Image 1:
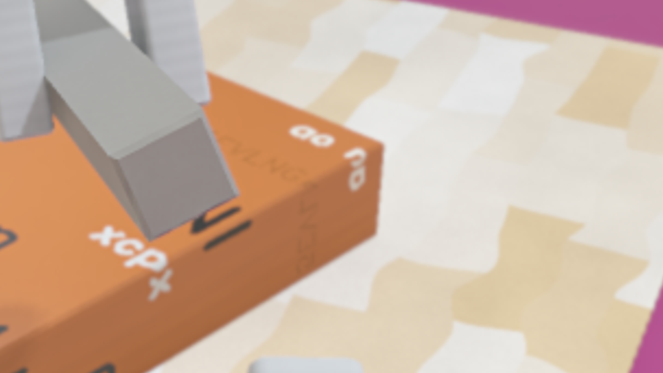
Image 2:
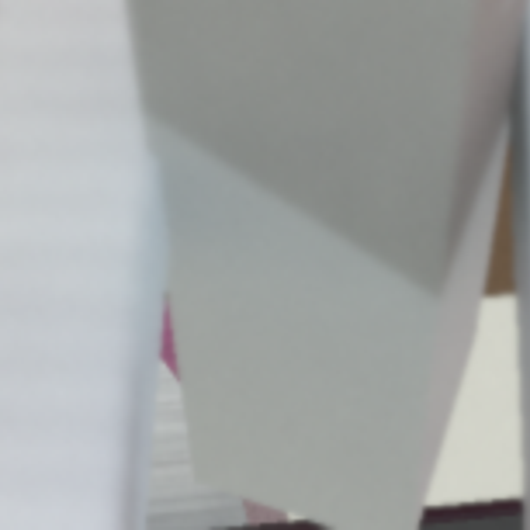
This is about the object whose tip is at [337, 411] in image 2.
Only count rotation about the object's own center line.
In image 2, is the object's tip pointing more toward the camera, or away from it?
away
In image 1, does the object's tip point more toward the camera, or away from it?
toward
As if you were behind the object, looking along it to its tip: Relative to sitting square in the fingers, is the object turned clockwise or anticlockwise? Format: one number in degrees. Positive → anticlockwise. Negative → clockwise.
-17
